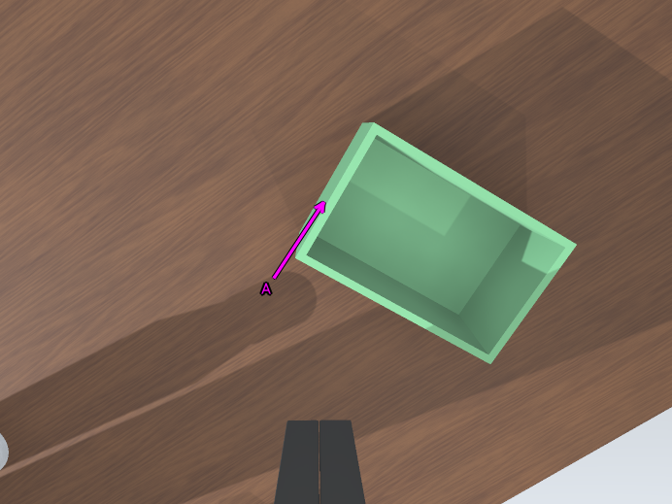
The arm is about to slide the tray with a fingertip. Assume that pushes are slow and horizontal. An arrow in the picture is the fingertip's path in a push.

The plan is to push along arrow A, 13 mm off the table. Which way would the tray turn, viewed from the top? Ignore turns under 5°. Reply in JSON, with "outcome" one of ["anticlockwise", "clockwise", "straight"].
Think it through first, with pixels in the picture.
The push goes from (274, 277) to (323, 203).
In the picture, it goes mostly up.
The center of mass is at (421, 235). Projected to the push's height, it's at (417, 231).
The push's line passes left of the center of mass.
Pushing up, left of the center of mass, turns it clockwise.
Answer: {"outcome": "clockwise"}
